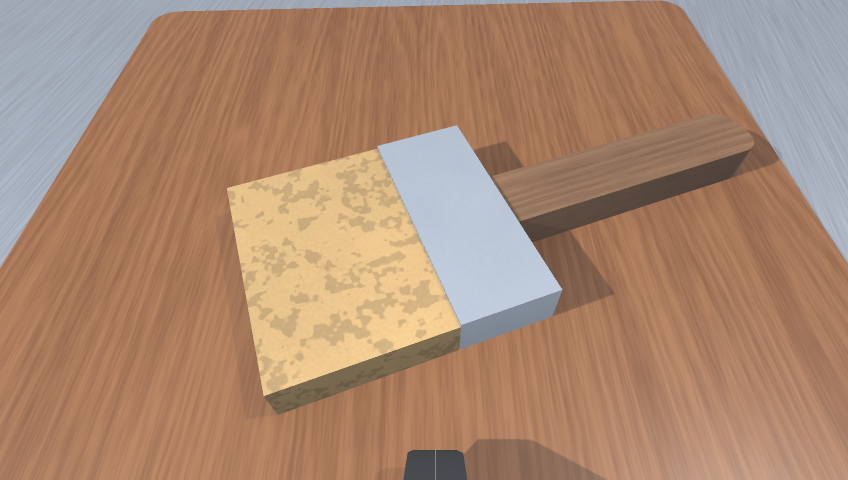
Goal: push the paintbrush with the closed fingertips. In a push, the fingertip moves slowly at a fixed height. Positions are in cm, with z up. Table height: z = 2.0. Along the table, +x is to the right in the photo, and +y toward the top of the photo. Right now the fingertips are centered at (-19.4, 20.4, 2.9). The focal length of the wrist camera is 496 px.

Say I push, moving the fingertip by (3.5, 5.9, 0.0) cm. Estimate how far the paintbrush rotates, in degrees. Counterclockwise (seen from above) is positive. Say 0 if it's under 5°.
20

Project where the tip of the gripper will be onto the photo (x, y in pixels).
(562, 228)

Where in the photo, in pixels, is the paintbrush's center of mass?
(462, 223)

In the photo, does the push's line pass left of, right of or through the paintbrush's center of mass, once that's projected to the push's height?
Right of it
